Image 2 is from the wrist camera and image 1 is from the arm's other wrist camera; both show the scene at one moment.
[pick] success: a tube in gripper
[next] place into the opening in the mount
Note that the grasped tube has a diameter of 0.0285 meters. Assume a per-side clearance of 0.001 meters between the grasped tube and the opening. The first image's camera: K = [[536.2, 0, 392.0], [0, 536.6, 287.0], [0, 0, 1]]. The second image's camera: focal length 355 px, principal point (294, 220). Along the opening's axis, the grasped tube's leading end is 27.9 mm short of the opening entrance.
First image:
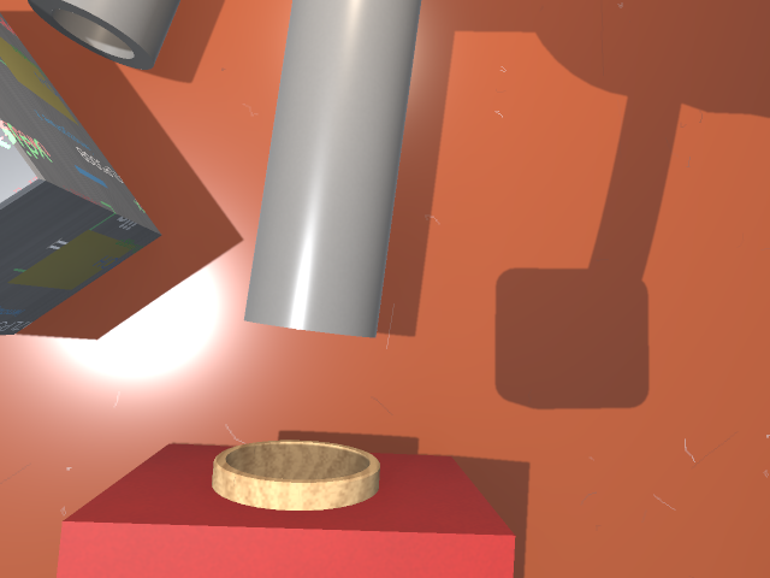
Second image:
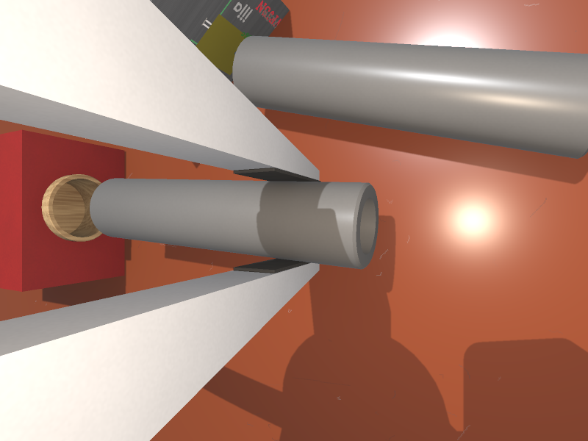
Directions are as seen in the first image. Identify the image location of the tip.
(311, 328)
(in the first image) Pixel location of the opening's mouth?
(299, 458)
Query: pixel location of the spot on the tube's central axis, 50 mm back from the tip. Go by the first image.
(343, 106)
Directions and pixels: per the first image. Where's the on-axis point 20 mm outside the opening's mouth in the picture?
(306, 365)
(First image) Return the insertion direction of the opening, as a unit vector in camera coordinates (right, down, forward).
[-0.07, 1.00, -0.06]
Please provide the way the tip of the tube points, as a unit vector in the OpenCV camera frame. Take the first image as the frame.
[-0.13, 0.99, -0.07]
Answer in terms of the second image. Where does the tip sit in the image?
(118, 207)
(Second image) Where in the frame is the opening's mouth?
(83, 208)
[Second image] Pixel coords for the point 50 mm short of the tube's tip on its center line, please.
(197, 213)
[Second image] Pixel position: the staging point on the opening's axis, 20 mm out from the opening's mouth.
(108, 207)
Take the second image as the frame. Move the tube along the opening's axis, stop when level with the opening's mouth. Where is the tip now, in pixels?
(82, 208)
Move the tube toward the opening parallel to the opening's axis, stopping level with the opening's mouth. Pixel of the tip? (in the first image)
(301, 459)
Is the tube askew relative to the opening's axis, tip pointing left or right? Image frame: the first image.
Left
